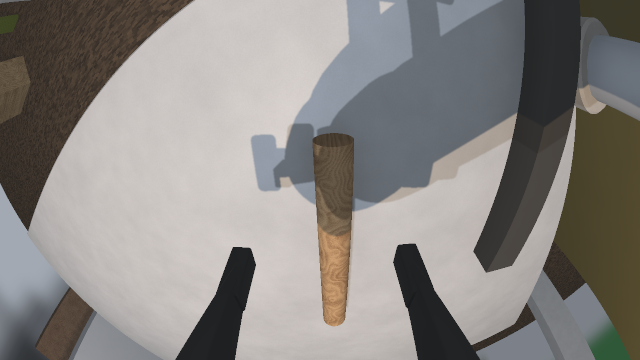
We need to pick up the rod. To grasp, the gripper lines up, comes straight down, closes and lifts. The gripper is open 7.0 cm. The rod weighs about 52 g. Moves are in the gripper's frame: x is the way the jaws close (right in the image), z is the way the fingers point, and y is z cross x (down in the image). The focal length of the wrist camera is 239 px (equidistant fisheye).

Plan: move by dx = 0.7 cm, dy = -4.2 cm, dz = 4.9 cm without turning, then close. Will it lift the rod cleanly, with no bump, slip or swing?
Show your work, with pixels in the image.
Open fingertips: (273, 141) and (394, 139)
Their height above the table: 1.2 cm
Way in: clear.
The fingers overlap it by 1.1 cm from their tips.
Width at the pads: 2.3 cm
Once gripped, the pads press on it about 5° from head-on.
Weight: about 52 g
Center of mass: (334, 259), 9.7 cm horizontally from the middle of where it's gripped
The pads can hold that.
Answer: Yes
